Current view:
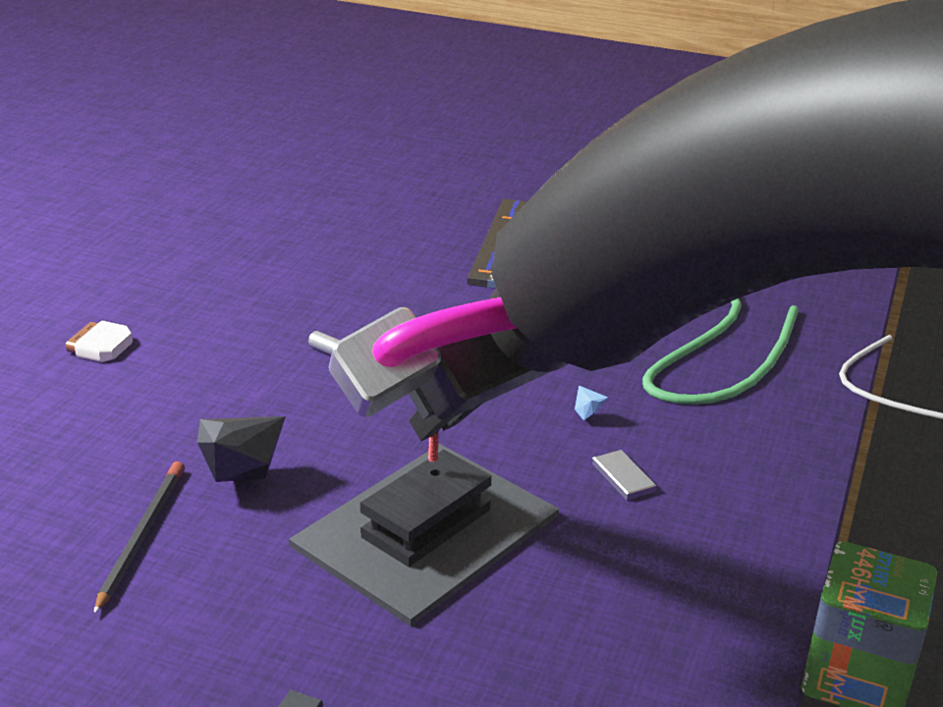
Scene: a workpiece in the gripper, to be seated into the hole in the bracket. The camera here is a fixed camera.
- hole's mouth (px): (435, 472)
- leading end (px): (433, 459)
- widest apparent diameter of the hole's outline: 11 px
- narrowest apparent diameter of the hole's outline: 6 px
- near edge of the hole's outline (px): (435, 476)
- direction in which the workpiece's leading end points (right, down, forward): [-0.04, 0.87, 0.49]

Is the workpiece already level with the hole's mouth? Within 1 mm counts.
no
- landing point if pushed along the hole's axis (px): (433, 471)
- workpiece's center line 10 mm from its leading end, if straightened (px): (433, 443)
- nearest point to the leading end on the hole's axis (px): (435, 460)

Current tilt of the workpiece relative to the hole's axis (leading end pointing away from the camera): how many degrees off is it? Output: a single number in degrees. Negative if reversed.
-2

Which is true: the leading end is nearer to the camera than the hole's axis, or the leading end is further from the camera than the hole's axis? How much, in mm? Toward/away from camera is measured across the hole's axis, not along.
1 mm further
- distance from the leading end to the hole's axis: 1 mm
